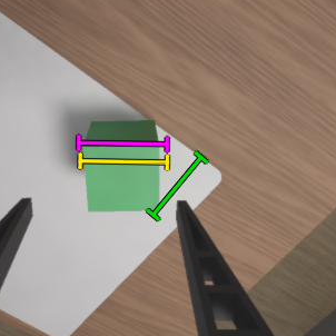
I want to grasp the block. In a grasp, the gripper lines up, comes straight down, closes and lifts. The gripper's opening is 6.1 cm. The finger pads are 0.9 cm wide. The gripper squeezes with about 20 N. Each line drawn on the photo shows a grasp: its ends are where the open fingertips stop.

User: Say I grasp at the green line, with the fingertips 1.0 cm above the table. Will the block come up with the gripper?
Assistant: No.
